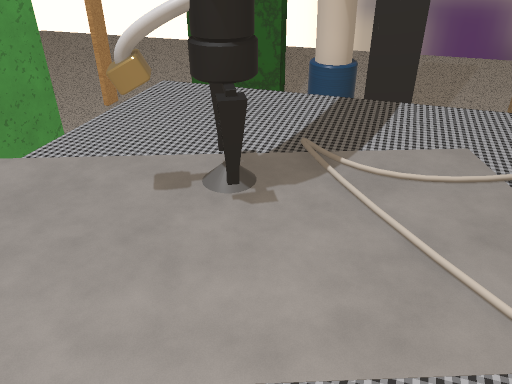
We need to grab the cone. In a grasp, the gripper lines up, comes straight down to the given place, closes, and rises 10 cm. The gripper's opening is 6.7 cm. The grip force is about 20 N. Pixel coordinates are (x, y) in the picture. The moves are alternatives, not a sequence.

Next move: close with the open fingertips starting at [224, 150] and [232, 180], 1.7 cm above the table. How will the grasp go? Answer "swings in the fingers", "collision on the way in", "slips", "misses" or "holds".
slips

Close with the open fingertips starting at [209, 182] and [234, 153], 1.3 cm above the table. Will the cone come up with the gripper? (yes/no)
no
